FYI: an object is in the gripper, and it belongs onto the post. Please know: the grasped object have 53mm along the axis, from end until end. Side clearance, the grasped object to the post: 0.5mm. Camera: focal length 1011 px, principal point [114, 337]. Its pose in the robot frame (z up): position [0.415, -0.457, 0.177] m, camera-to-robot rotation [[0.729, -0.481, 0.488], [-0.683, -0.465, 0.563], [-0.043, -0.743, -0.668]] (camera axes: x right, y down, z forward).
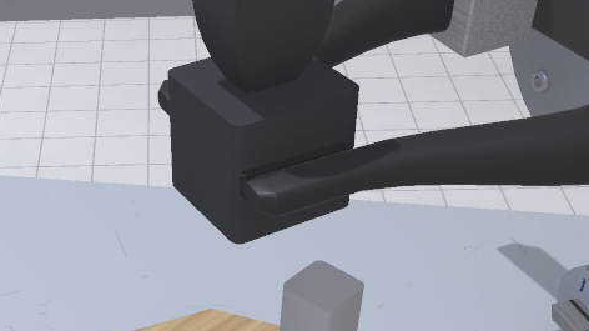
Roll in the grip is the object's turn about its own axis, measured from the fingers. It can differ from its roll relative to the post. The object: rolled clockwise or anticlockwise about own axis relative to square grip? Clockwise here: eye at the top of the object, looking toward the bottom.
Anticlockwise
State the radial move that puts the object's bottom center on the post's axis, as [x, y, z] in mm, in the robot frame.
[9.5, -9.8, 0.0]
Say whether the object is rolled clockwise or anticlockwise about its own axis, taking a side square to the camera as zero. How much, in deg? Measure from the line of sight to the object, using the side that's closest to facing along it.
Anticlockwise, 32.5 degrees
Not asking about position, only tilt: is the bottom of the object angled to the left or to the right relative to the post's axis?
Right
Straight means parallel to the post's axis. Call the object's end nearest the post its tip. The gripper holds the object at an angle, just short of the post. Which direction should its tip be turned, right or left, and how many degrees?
Left, 1.9 degrees
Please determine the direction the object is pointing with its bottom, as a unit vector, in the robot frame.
[0.00, -0.04, -1.00]
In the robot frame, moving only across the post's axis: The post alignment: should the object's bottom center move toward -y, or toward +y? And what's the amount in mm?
-y, 10 mm
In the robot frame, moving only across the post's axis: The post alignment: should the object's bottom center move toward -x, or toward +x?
+x
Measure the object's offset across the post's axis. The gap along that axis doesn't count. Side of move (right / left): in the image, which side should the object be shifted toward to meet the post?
Right
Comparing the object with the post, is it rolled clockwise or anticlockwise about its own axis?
Clockwise
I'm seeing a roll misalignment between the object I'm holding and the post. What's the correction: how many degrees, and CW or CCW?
17.4° CCW
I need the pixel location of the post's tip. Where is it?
[323, 284]
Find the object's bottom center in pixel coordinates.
[258, 194]
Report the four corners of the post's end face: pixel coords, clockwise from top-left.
[280, 285], [318, 258], [367, 284], [329, 313]
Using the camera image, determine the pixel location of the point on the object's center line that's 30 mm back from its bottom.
[262, 36]
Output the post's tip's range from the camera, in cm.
20.1 cm
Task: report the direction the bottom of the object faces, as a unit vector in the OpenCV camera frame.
[0.07, 0.76, 0.65]
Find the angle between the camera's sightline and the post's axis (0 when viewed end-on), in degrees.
51.4 degrees
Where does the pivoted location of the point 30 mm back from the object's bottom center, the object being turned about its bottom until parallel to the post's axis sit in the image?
[268, 38]
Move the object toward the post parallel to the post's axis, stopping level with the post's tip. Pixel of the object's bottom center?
[252, 284]
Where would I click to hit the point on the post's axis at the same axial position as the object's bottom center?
[334, 193]
